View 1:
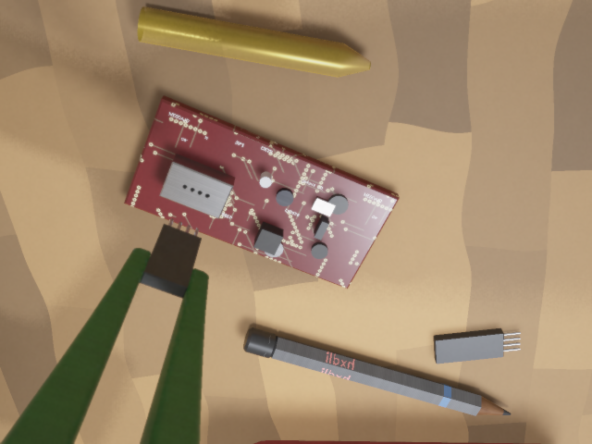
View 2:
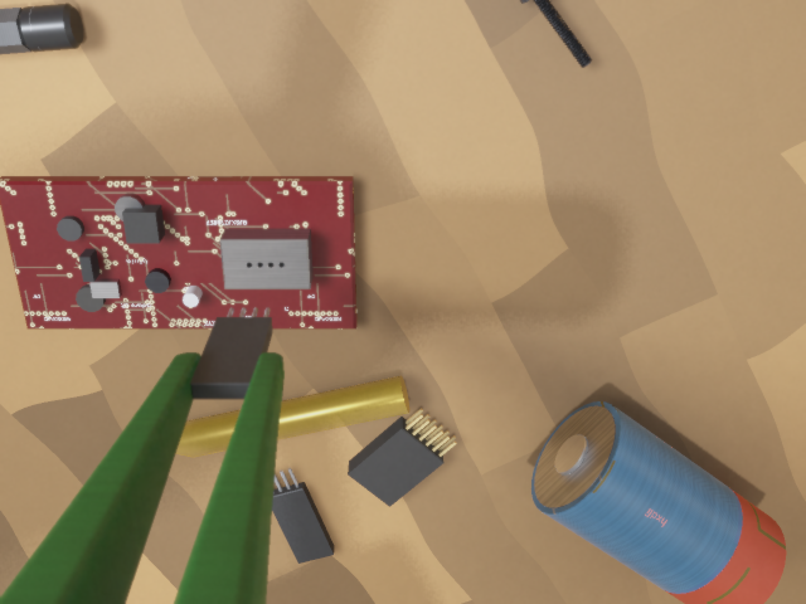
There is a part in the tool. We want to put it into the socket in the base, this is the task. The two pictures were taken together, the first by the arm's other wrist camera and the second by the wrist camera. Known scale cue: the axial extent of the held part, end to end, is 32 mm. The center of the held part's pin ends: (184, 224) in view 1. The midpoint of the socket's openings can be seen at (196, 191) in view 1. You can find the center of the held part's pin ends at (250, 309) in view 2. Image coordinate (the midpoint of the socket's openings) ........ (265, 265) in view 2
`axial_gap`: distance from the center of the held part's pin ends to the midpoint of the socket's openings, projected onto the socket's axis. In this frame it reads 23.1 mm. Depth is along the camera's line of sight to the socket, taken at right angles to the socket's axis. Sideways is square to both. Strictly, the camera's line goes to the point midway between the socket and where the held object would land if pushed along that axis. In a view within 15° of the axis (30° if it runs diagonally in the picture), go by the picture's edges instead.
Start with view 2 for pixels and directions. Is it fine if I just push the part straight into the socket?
Yes. It's lined up and straight, so slide it straight in.
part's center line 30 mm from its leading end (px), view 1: (165, 280)
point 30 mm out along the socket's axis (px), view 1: (181, 235)
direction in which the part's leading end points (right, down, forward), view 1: [0.01, -0.45, 0.89]
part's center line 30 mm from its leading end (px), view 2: (224, 385)
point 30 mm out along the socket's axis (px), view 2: (244, 325)
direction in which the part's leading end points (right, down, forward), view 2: [0.00, -0.45, 0.89]
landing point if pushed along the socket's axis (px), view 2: (265, 265)
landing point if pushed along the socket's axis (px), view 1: (196, 191)
